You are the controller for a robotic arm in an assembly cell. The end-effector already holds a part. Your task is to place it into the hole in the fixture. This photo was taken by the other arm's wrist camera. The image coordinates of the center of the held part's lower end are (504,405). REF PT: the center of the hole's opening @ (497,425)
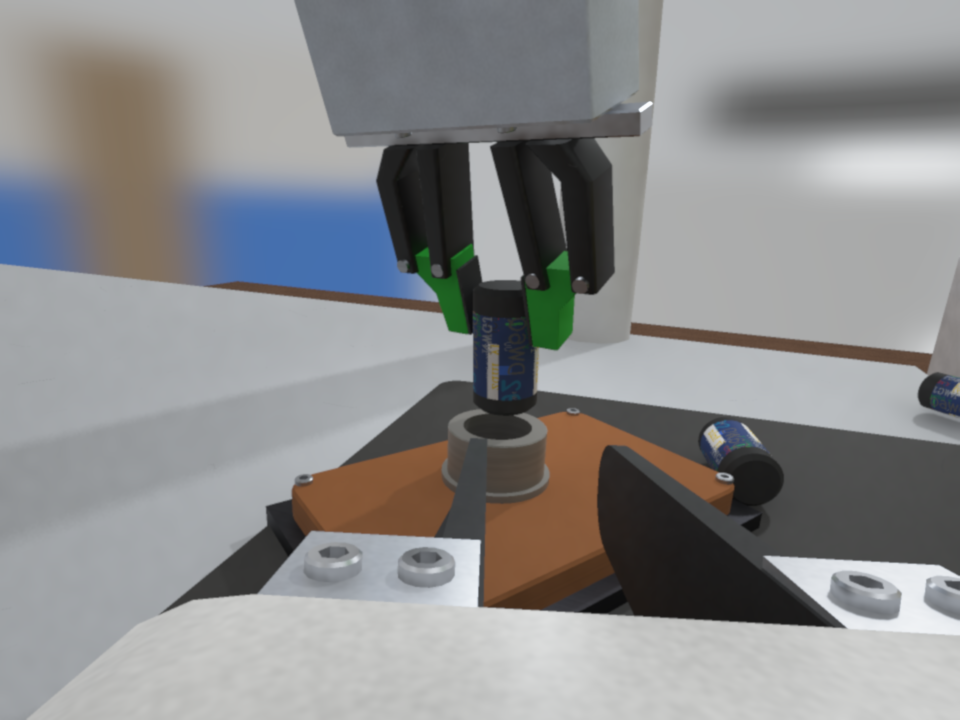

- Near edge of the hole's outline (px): (496,439)
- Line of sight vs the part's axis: 67°
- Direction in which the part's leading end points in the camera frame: [0.00, 0.95, 0.32]
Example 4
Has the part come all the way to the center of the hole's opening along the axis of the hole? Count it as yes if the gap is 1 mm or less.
No
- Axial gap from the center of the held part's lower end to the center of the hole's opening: 5.9 mm
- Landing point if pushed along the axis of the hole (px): (503,420)
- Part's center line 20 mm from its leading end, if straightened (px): (507,351)
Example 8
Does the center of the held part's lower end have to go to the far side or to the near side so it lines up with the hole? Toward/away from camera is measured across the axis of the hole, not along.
Near side
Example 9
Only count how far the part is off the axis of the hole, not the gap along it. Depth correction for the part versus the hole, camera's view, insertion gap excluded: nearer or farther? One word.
nearer
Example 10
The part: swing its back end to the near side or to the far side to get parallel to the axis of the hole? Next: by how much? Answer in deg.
2° to the far side
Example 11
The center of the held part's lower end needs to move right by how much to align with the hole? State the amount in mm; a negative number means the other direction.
-2.1
